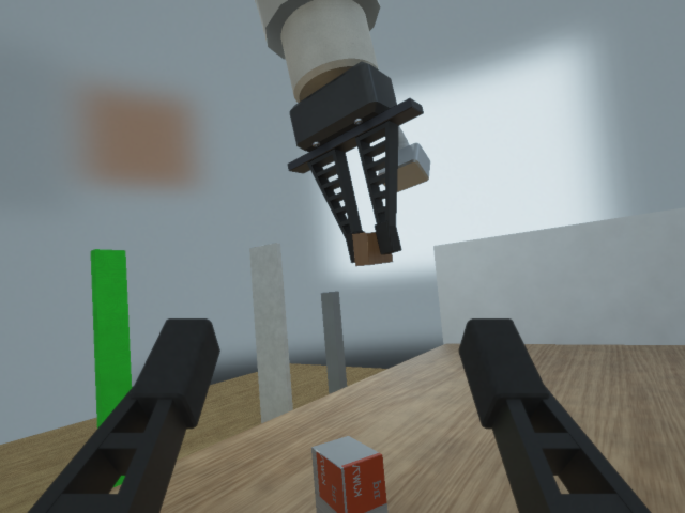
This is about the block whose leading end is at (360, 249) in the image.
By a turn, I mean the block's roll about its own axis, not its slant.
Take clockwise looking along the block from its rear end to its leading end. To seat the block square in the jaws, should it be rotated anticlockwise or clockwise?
Clockwise
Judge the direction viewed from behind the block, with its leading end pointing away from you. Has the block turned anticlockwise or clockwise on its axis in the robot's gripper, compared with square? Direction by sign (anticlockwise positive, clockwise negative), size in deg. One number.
9
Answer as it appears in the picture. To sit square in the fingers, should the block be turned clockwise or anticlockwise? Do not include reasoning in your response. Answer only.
Anticlockwise
